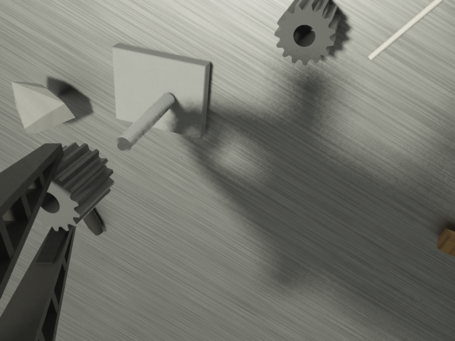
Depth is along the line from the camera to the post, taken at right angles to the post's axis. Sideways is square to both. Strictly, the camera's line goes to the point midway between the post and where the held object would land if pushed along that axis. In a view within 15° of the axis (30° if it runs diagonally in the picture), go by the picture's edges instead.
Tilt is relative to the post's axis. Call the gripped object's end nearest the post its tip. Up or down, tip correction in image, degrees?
Up 3°
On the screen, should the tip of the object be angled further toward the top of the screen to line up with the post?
Yes
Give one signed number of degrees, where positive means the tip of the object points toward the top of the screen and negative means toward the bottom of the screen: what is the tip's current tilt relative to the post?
-3
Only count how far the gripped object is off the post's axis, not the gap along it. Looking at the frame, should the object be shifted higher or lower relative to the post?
Lower
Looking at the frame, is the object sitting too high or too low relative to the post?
Too high
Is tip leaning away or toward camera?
away
